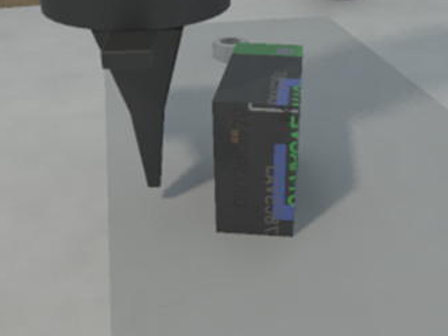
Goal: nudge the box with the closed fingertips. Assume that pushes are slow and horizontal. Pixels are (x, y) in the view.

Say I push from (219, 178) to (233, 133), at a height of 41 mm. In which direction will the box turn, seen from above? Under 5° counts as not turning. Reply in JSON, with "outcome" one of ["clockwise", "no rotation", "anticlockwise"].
{"outcome": "clockwise"}
